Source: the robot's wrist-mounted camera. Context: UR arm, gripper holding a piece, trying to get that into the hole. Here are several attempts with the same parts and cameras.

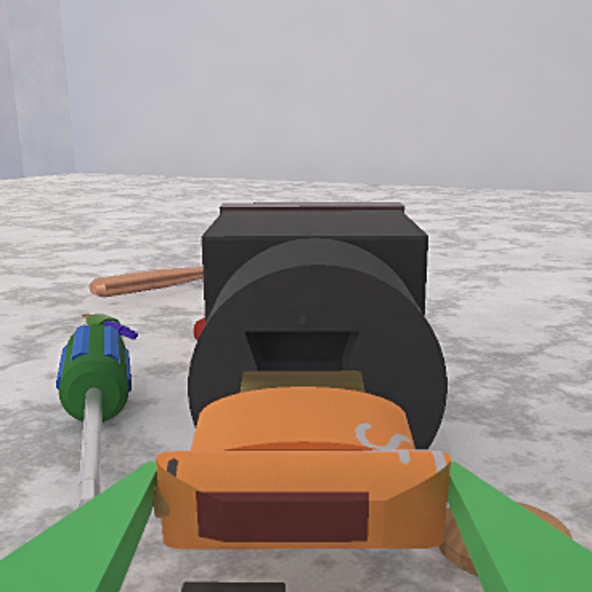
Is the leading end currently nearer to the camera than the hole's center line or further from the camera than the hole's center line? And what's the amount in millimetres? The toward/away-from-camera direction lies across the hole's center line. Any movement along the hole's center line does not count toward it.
3.7 mm further
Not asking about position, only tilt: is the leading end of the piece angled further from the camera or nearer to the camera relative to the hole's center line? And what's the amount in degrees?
5 degrees nearer
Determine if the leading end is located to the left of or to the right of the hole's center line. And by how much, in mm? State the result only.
0.0 mm
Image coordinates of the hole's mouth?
[302, 353]
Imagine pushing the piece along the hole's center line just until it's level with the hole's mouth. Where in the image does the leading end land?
[302, 368]

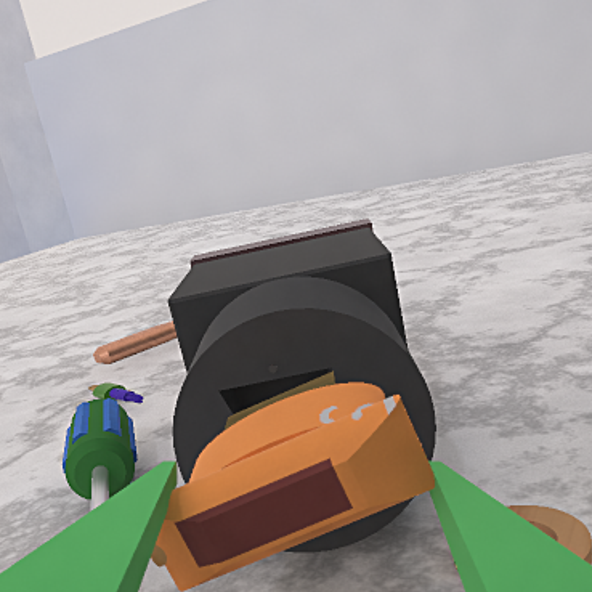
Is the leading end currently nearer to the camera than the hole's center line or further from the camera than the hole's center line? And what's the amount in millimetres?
1.1 mm nearer
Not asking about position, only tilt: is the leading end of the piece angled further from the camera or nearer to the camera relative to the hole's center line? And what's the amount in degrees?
2 degrees further
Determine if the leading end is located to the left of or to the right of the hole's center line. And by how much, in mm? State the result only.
2.2 mm right
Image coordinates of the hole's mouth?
[280, 401]
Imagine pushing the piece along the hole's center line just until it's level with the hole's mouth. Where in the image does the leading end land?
[289, 397]

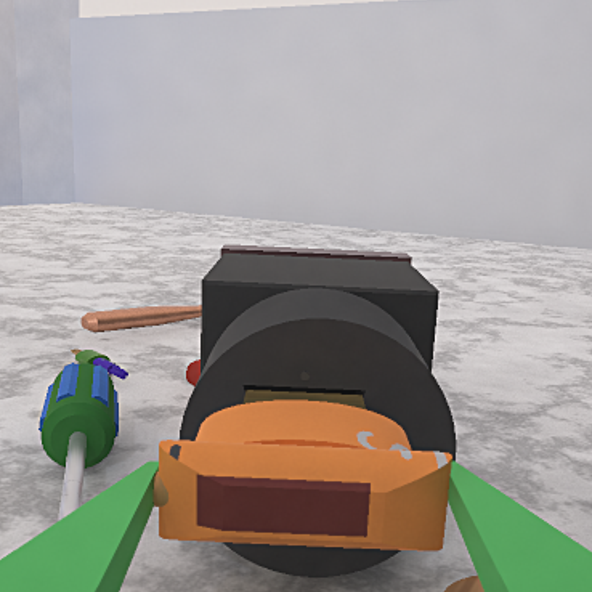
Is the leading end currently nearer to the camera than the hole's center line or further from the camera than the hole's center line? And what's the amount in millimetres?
0.0 mm
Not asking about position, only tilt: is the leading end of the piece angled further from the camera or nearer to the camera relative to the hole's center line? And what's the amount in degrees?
0 degrees
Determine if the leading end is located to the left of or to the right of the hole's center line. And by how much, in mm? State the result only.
0.0 mm
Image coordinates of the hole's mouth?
[303, 411]
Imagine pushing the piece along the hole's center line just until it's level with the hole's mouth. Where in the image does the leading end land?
[303, 411]

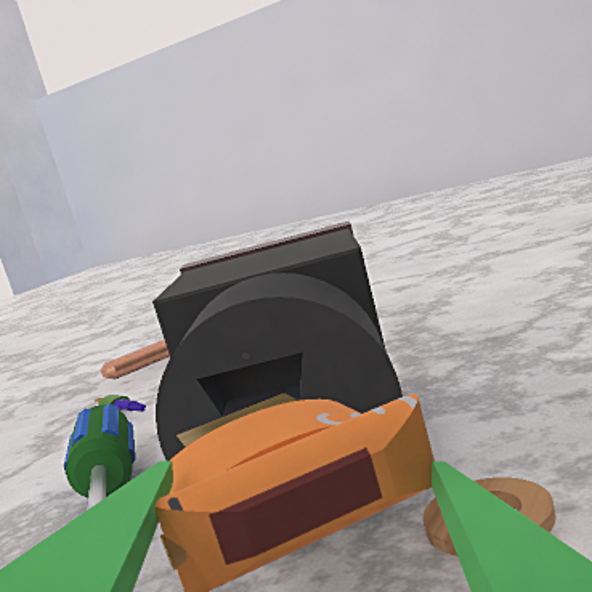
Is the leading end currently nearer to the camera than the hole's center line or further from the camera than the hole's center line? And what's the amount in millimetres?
3.9 mm further
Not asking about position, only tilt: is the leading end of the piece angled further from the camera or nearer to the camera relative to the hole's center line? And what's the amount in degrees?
11 degrees further
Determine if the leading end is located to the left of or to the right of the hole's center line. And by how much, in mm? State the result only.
1.8 mm left
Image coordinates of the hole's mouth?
[255, 386]
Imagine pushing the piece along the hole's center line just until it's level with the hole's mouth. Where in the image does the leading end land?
[245, 399]
